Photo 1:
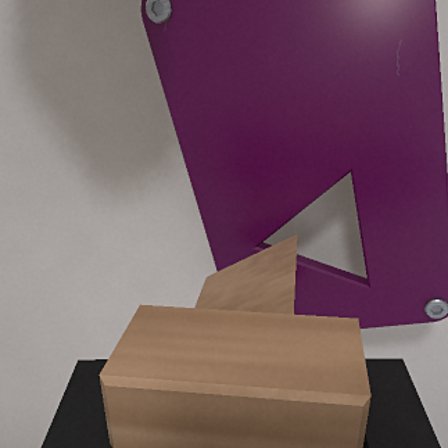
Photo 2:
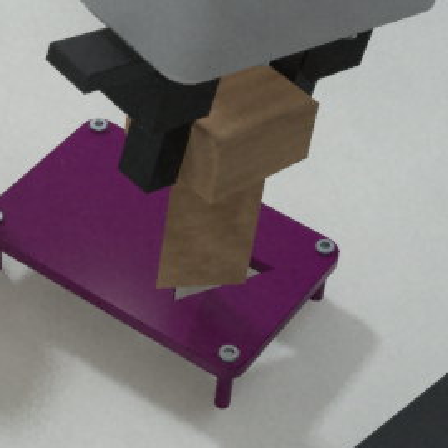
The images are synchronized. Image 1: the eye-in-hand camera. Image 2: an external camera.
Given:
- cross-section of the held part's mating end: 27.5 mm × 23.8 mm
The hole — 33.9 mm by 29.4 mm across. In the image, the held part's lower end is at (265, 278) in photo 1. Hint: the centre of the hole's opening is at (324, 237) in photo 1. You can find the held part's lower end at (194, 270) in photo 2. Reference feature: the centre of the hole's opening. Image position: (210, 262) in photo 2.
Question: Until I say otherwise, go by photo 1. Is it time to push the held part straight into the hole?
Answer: Not yet. Swing the held part's tail end 5 degrees to the left and 2 degrees away from the viewer, pivoting on its tip. Roll it 14 degrees anticlockwise, as seen from its tail end. Move the held part 12.7 mm to the right and 10.3 mm toward the viewer. Then push it straight in.
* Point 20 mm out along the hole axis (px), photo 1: (318, 270)
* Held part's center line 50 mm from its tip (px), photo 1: (245, 400)
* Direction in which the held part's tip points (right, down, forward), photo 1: [0.11, -0.47, 0.88]
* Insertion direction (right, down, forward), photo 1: [0.20, -0.48, 0.85]
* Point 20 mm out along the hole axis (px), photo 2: (215, 218)
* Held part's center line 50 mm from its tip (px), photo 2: (216, 143)
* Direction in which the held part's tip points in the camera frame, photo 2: [-0.13, 0.75, 0.64]
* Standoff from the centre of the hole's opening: 12.4 mm
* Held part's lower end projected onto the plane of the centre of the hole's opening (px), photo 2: (192, 297)
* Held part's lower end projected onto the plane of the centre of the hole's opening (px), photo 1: (272, 258)
